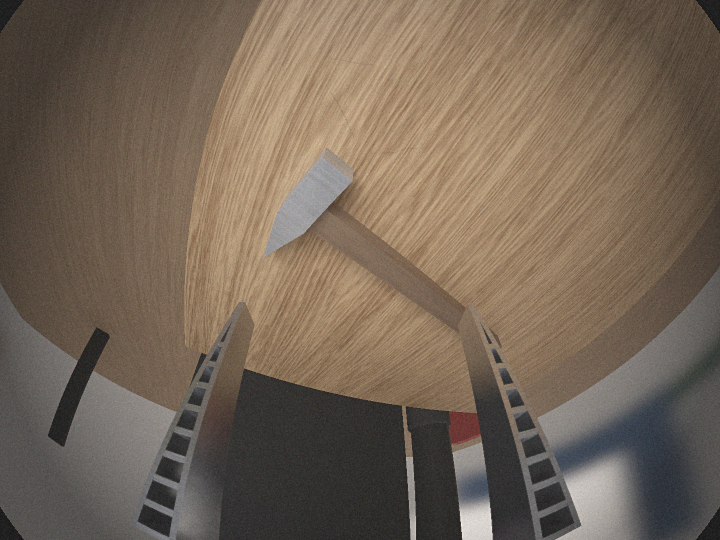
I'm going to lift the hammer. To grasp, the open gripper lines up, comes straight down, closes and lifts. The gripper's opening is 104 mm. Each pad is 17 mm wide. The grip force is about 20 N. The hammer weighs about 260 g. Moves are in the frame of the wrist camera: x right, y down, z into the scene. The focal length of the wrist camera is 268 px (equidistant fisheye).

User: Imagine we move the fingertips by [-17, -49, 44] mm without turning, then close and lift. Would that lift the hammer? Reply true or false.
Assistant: true

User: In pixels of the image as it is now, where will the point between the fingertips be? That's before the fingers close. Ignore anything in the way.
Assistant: [330, 226]

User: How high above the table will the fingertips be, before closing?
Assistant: 15 mm
